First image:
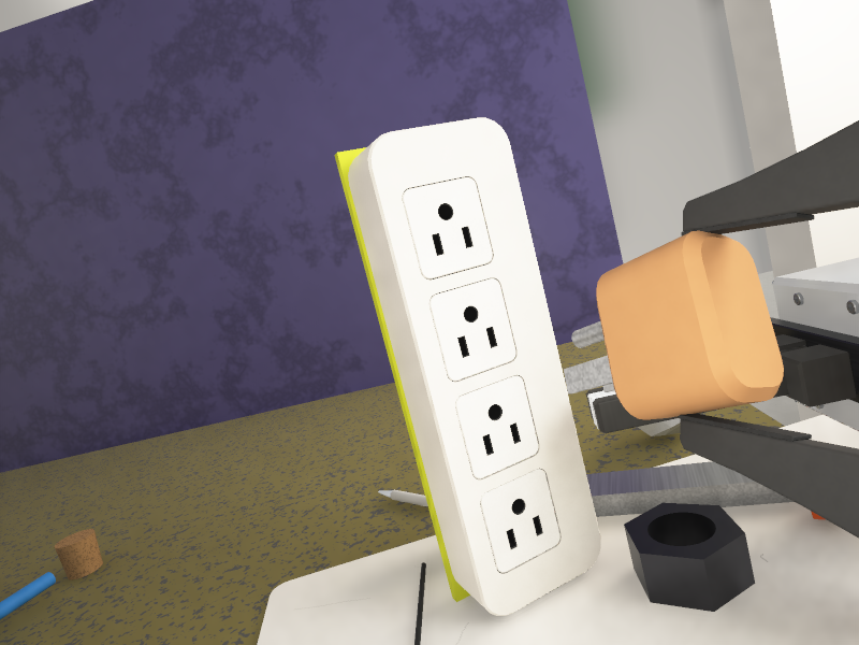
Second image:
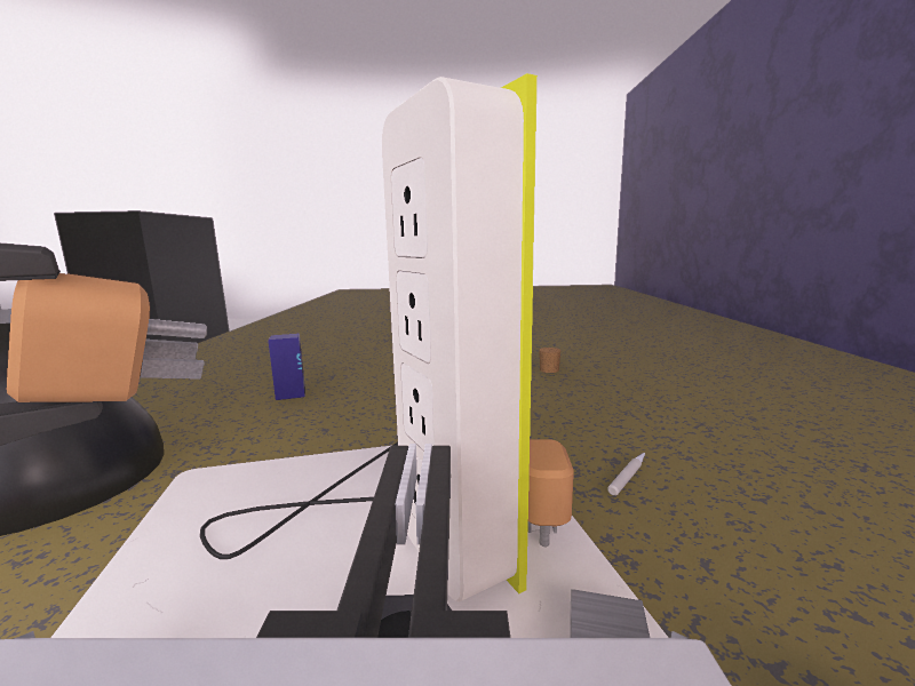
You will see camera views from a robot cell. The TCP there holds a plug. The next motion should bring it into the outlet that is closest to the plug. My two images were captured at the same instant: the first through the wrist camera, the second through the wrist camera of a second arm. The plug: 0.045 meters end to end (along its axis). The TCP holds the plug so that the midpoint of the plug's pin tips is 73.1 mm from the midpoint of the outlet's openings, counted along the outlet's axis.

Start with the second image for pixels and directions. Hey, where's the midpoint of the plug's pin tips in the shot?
[202, 347]
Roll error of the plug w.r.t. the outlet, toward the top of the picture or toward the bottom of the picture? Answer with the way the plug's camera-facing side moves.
down
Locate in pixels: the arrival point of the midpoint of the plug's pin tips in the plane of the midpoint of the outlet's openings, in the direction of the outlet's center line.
[403, 323]
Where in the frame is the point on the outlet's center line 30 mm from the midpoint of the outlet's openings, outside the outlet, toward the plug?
[336, 323]
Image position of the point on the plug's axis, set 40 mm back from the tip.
[37, 336]
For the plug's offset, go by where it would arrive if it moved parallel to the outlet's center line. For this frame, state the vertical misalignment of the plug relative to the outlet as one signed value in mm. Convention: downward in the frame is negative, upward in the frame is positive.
-3 mm
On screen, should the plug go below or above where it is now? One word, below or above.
above
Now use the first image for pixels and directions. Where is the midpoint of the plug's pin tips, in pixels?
[581, 361]
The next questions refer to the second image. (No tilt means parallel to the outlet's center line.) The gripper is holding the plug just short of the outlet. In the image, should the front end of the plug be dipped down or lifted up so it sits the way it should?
up
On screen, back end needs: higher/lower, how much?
Lower, 12°
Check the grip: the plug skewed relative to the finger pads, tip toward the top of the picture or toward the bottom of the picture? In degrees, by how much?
down, 17°
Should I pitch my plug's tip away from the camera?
No.
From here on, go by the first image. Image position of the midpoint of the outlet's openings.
[474, 329]
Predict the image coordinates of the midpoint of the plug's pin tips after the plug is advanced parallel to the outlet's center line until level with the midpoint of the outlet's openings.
[456, 348]
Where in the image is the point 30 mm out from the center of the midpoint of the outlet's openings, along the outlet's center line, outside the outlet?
[517, 330]
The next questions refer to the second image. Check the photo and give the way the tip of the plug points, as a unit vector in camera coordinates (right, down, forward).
[0.74, 0.08, 0.67]
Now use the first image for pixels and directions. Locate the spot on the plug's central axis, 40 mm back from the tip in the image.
[721, 317]
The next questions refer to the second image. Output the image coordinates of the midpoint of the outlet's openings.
[412, 315]
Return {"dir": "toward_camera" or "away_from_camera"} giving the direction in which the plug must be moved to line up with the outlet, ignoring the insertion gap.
{"dir": "toward_camera"}
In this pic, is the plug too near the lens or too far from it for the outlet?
Too far
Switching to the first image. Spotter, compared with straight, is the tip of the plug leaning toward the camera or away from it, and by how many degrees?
Toward the camera, 6°
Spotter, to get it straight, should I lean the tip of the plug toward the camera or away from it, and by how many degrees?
Away from the camera, 6°
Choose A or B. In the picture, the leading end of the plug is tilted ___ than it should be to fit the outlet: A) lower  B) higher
A
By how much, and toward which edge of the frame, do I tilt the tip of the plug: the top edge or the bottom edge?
17° toward the top edge
